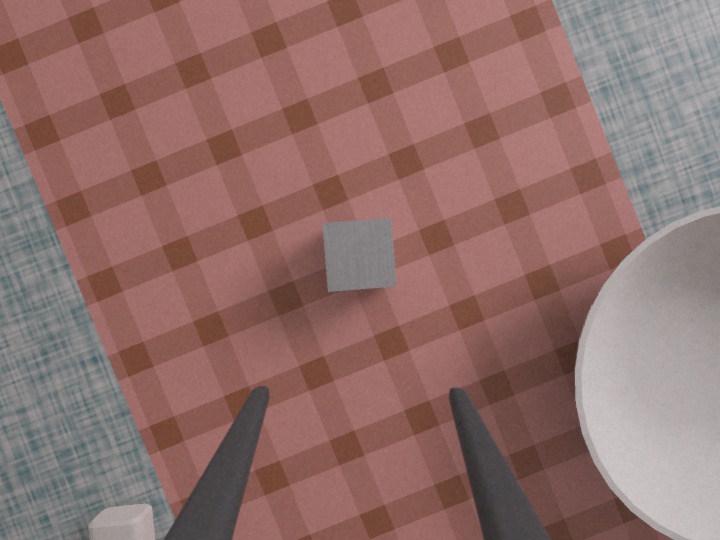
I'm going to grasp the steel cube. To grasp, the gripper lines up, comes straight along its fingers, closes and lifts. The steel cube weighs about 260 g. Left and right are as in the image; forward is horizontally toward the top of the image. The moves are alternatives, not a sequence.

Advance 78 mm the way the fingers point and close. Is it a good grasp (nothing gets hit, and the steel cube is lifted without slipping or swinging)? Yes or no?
Yes

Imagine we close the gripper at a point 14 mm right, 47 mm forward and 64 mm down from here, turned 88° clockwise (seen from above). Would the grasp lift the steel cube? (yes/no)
yes
